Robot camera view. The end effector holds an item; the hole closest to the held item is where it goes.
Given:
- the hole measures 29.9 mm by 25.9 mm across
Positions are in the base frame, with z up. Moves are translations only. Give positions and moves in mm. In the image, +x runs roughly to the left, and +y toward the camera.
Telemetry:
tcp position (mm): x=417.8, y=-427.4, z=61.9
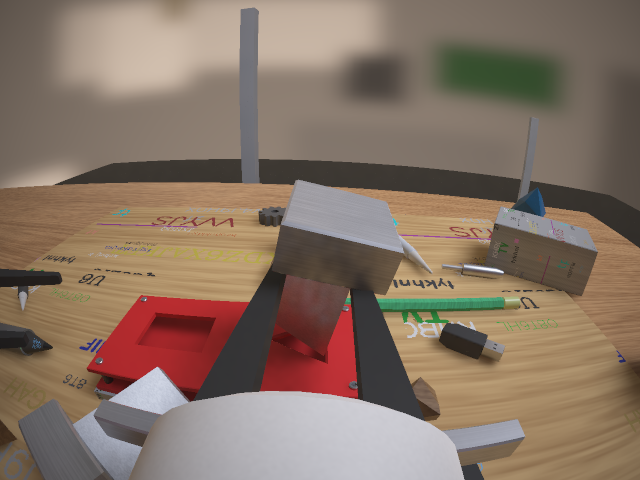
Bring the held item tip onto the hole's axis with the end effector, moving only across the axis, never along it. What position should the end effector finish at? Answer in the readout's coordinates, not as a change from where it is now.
x=417.7, y=-427.5, z=61.9
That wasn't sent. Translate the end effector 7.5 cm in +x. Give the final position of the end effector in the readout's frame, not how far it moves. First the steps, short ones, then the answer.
Now at x=417.8, y=-427.4, z=61.9
Move by x=75.0, y=0.0, z=0.0
x: 417.8 + 75.0 = 492.8
y: -427.4 + 0.0 = -427.4
z: 61.9 + 0.0 = 61.9
Final answer: x=492.8, y=-427.4, z=61.9
